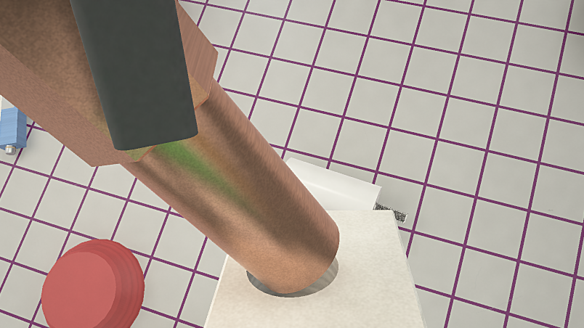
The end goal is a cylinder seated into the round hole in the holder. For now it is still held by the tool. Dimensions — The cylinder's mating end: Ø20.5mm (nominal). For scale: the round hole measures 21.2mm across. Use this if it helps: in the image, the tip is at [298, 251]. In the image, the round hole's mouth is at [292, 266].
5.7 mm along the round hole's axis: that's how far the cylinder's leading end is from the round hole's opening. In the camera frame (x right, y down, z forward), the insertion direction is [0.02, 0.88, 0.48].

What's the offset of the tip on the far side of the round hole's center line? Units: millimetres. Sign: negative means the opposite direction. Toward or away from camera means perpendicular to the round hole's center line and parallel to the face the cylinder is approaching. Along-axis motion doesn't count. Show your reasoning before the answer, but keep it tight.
Tip at [298, 251], round hole at [292, 266]
Gap along the axis ≈ 5.7 mm
Pushed straight in, it lands at [299, 271]
Its miss has a component of 6.0 px nearer to the camera
Scale that way ≈ 2.74 px/mm
Offset = 6.0 / 2.74 = 2.2 mm
Final answer: -2.2

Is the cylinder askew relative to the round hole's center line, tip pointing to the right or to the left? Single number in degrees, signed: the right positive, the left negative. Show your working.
Tip at [298, 251]
50 mm back along its center line: [121, 74]
If it were straight, that would be at [287, 3]
The difference has a component of 163.2 px to the left
At about 6.41 px/mm, that's 163.2 / 6.41 = 25.5 mm
Its tail end leans asin(25.5 / 50) = 31° that way, so its tip points to the right
Final answer: 31

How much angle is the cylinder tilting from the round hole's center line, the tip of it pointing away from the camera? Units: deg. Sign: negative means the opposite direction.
14

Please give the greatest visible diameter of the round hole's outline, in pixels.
92

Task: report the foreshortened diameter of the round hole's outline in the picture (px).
57

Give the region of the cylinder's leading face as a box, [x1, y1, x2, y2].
[260, 213, 339, 293]

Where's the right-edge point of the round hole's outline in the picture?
[338, 263]

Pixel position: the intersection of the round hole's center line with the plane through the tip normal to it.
[291, 245]

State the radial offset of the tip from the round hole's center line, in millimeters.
2.7
